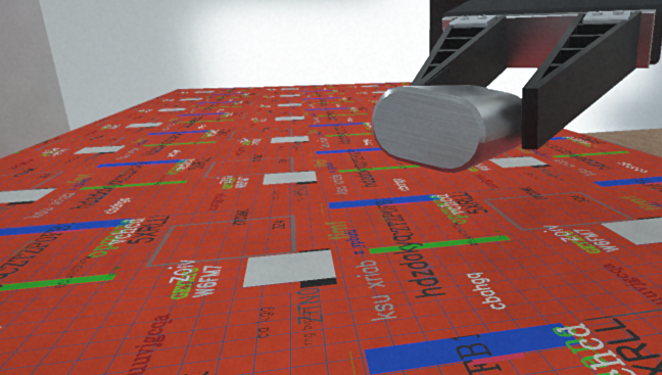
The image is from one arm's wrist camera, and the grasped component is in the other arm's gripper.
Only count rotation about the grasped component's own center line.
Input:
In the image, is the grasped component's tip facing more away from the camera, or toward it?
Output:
Toward
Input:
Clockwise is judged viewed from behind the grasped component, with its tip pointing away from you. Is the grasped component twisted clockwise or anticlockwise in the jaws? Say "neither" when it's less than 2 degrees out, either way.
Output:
Anticlockwise
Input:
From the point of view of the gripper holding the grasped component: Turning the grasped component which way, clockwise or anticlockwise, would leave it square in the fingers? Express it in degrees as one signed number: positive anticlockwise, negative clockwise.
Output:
-9.4
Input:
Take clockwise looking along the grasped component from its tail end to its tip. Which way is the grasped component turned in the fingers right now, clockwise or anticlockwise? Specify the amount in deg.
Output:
9.4 degrees anticlockwise
